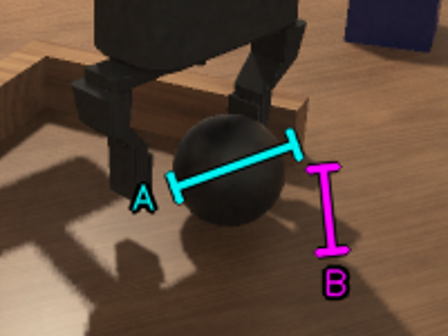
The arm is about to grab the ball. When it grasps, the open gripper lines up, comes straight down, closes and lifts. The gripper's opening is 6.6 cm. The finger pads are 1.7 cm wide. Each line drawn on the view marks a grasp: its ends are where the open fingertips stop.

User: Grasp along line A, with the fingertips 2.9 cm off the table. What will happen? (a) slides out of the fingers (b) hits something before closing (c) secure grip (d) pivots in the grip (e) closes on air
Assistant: c
